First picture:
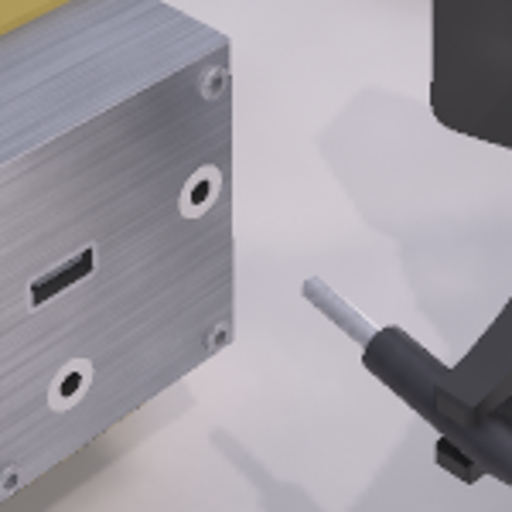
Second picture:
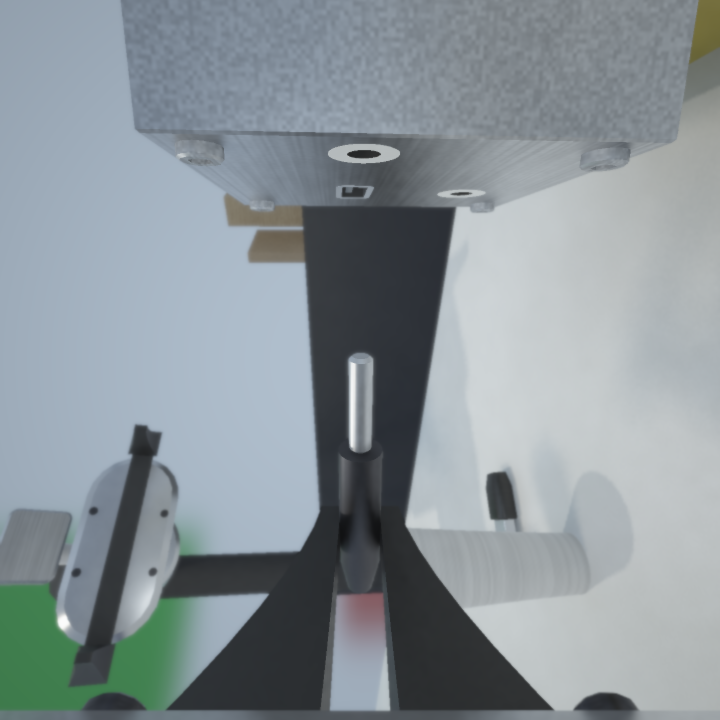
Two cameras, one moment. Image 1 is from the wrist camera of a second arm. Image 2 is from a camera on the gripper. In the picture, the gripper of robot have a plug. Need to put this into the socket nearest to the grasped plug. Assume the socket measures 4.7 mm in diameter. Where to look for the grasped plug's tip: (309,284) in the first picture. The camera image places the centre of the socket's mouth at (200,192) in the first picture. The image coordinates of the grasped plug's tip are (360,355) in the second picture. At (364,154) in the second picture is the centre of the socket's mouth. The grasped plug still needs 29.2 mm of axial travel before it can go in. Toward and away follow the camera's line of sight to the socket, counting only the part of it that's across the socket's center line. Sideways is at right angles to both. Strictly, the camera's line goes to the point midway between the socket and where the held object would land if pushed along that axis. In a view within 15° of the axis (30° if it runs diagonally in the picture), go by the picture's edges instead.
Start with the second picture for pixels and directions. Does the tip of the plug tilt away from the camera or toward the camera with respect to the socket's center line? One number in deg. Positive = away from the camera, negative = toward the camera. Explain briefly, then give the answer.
If it were straight, the plug would be seen about 102° from end-on
It's seen about 112° from end-on
Its back end leans 112 - 102 = 10° away from the camera, so its tip points toward the camera
Answer: -10
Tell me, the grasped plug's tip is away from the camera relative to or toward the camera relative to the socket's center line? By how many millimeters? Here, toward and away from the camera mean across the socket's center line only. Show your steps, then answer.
The second picture: tip at (360,355), socket at (364,154)
The first picture: tip at (309,284), socket at (200,192)
Let g be the gap along the axis, d the offset away from the second picture's camera, and s the offset to the right in the second picture
s ≈ -0.4 mm
In the second picture it looks 29.5 mm out along the axis: 0.97 g + 0.24 d = 29.5
In the first picture it looks 3.6 mm across the axis (down is positive): 0.78 d + 0.62 s = 3.6
Solving: g = 29.2 mm, d = 4.9 mm
Answer: 4.9 mm away
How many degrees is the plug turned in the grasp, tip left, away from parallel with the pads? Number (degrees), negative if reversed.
0
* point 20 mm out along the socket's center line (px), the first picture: (288,244)
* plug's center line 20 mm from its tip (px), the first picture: (391,355)
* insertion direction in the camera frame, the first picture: [-0.73, -0.38, 0.57]
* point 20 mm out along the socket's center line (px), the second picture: (363,301)
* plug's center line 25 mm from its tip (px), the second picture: (360,480)
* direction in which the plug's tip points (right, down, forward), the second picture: [0.00, -0.93, -0.38]
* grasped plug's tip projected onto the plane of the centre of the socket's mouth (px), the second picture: (360,163)
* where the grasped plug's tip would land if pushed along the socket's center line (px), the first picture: (178,204)
